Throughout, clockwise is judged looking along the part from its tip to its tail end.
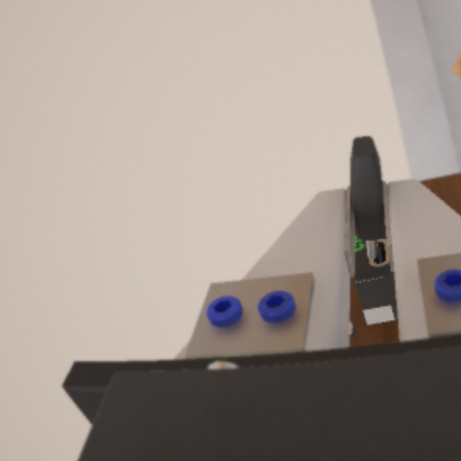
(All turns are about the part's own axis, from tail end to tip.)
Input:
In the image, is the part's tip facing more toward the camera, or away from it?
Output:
Away
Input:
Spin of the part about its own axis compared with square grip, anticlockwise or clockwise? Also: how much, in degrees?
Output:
0.0 degrees
